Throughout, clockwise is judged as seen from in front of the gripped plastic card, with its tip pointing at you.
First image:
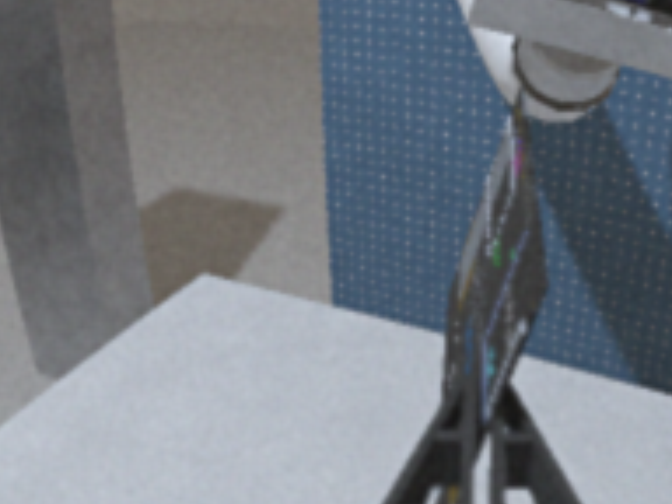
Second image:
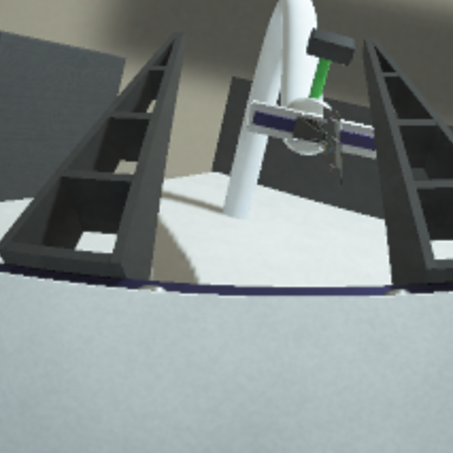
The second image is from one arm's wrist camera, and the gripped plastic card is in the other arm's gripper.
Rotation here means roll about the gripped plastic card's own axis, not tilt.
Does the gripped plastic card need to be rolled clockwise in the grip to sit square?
Yes
